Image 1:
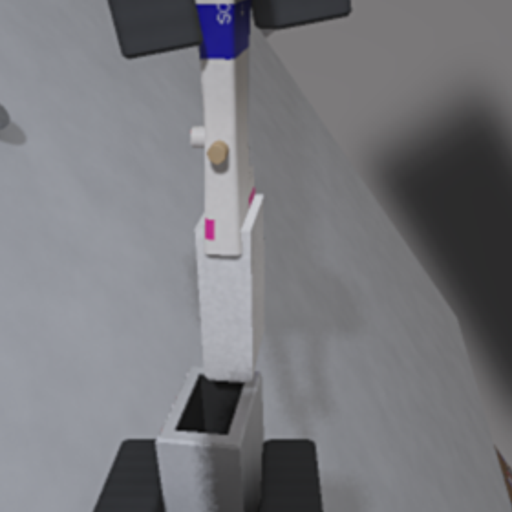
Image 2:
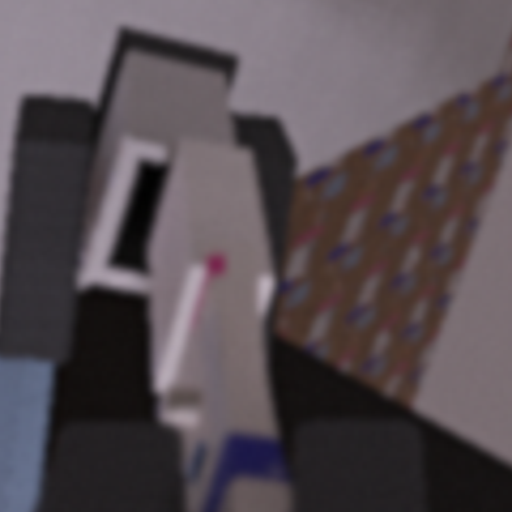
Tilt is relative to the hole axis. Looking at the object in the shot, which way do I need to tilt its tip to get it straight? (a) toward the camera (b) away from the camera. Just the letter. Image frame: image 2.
b

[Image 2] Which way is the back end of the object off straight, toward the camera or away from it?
Away from the camera, by 1.8°.

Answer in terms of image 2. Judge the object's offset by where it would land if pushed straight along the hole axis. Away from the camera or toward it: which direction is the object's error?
Toward the camera.

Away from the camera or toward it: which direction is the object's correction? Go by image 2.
Away from the camera.

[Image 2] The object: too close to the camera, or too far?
Too close

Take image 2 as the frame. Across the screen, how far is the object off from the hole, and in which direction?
4.5 mm to the right

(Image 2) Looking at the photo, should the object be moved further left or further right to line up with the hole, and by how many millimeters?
Further left, 4.5 mm

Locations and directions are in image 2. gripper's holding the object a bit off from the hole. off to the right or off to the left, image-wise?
to the right
